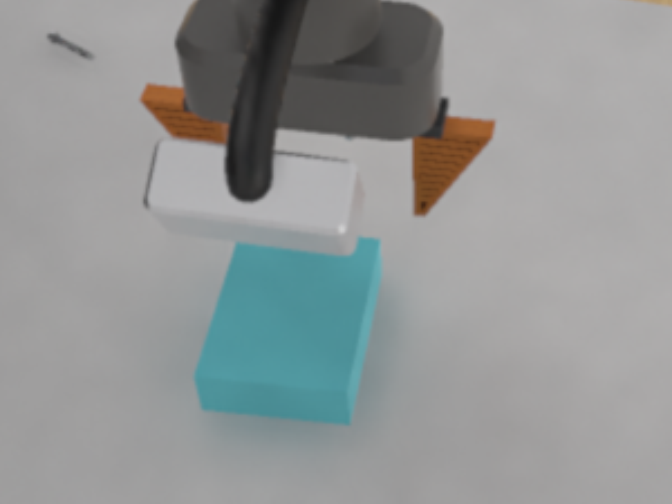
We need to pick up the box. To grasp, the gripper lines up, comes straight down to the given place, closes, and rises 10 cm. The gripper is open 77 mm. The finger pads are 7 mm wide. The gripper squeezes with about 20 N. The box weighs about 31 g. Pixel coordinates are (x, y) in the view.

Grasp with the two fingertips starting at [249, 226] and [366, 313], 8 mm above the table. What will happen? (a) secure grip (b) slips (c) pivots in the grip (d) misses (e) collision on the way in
e
